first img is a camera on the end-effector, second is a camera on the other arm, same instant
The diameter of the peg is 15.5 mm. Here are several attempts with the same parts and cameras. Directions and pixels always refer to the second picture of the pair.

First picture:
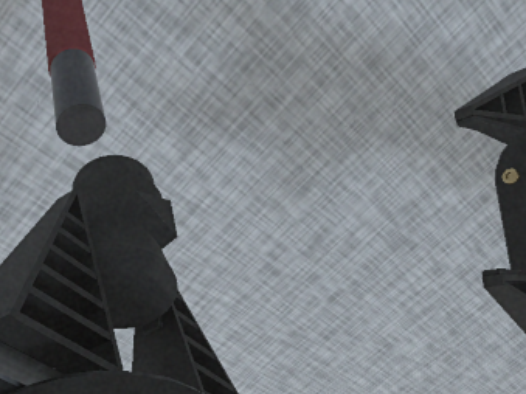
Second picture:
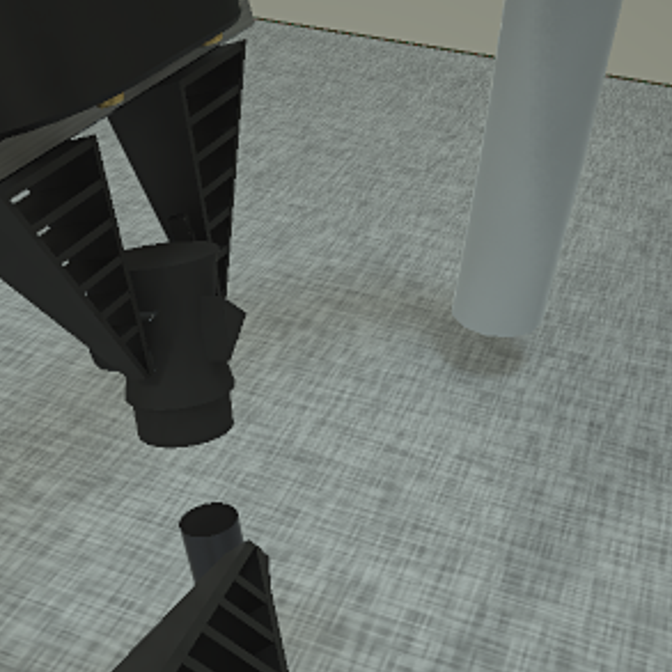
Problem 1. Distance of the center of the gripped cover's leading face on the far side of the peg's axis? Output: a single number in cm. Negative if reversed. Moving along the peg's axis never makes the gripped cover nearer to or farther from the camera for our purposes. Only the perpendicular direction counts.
-0.6
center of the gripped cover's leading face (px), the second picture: (186, 429)
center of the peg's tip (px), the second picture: (208, 519)

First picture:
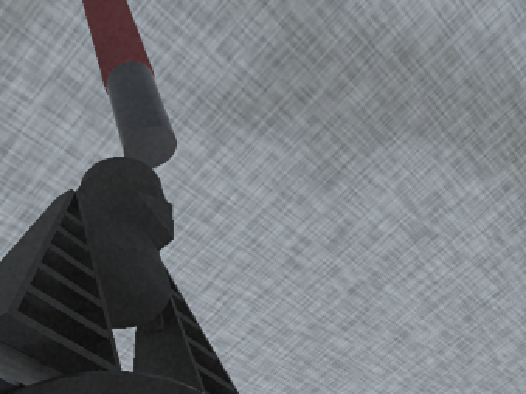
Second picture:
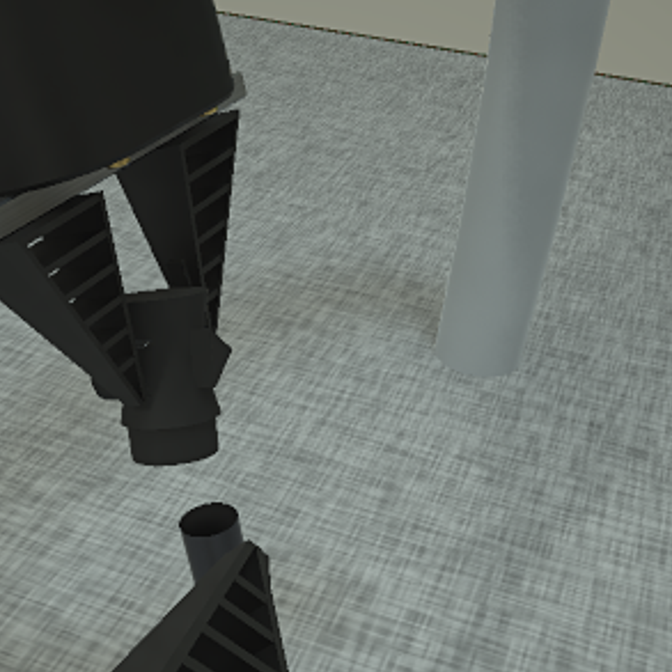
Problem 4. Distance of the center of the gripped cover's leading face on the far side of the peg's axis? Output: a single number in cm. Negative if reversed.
1.0
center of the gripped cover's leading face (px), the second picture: (175, 454)
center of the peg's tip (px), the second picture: (208, 519)
